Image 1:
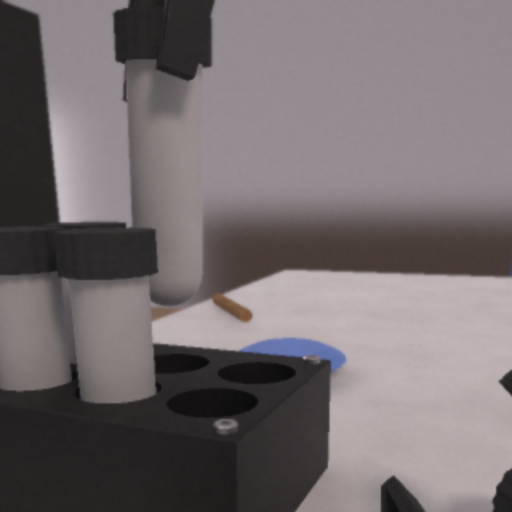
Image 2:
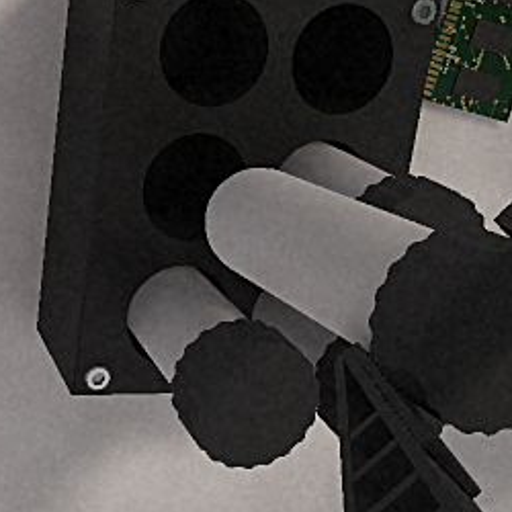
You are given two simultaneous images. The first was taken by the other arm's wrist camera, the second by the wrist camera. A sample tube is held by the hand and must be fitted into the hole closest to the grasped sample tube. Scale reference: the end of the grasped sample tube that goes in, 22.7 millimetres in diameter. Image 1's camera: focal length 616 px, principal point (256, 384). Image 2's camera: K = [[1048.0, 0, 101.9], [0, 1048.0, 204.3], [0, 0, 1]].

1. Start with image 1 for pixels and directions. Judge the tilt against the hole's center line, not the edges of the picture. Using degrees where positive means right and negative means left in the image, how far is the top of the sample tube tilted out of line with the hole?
2°
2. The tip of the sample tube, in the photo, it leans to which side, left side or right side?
left
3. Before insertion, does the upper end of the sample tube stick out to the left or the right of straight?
right
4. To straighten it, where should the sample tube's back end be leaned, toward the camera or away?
It should be leaned away from the camera.
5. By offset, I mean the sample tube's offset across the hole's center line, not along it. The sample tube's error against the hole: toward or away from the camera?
Toward
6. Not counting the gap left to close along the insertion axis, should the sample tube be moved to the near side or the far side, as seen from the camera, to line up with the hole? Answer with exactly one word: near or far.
far
